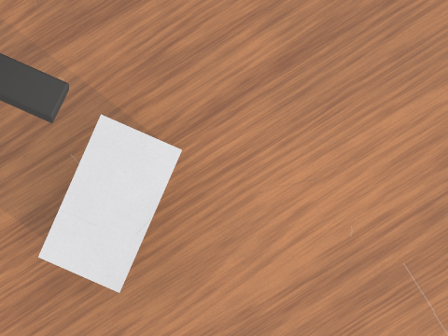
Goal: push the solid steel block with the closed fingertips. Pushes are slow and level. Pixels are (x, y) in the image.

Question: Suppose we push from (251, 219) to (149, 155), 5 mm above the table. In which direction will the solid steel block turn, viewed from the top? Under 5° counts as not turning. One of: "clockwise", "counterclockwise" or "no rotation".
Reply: counterclockwise
